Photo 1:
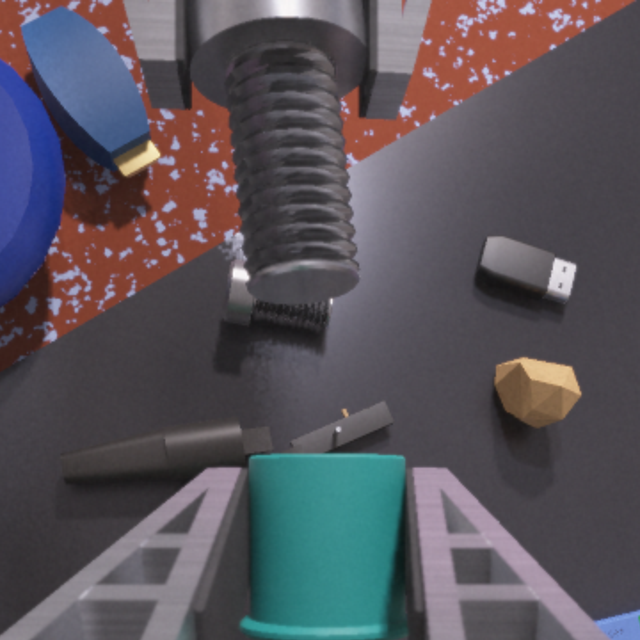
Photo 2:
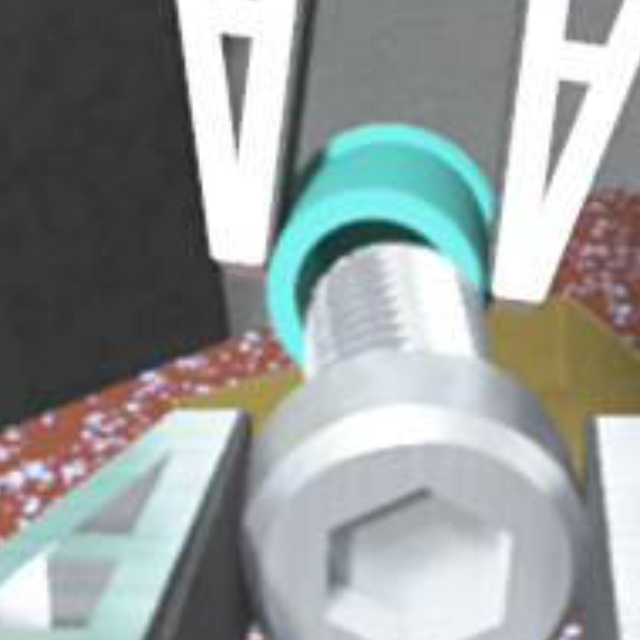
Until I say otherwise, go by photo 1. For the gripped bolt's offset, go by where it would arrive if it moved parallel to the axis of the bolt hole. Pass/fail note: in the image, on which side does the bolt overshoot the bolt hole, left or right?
Left
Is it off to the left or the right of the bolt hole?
left
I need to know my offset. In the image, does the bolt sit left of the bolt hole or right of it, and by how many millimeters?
Left of it, 3 mm
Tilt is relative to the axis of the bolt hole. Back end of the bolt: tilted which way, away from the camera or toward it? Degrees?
Away from the camera, 6.7°
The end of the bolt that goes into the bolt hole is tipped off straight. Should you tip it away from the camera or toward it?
away
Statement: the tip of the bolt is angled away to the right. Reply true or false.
true
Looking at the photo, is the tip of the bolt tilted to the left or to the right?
To the right.
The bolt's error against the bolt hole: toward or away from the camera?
Toward
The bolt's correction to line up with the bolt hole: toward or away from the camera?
Away
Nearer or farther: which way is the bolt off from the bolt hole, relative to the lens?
Nearer
